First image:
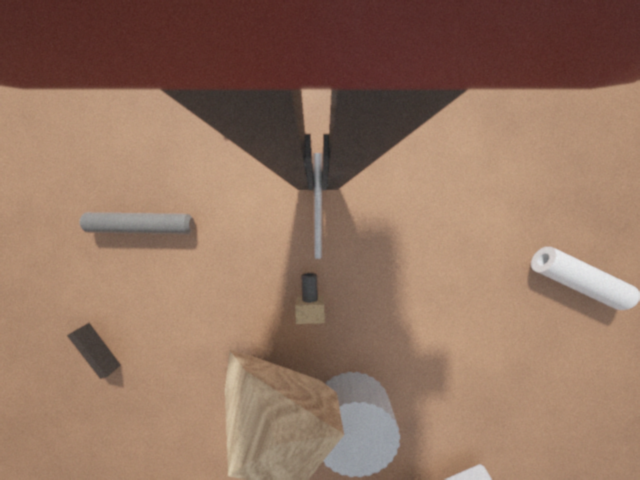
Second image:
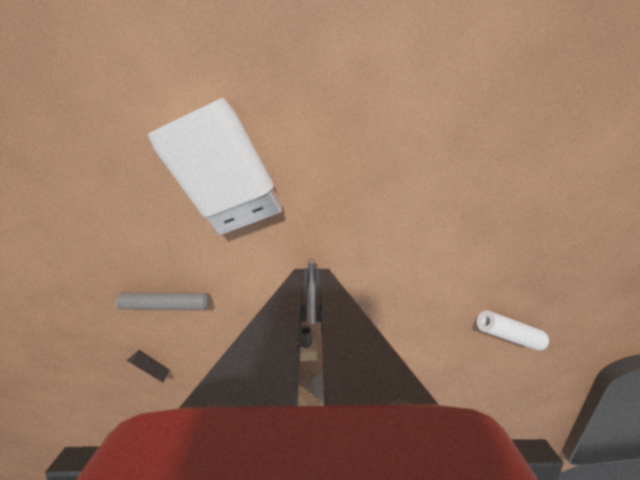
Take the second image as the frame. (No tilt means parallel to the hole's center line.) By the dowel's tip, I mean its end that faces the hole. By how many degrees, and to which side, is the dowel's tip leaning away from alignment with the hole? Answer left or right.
2 degrees, left
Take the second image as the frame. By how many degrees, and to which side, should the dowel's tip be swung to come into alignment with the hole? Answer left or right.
2 degrees, right
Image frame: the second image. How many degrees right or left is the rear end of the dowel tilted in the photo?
2° right.
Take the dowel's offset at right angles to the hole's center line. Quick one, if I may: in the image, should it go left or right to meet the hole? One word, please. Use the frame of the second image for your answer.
left
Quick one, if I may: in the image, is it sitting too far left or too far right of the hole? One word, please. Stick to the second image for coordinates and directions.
right
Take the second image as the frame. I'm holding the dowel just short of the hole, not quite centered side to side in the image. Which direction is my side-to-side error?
Rightward.
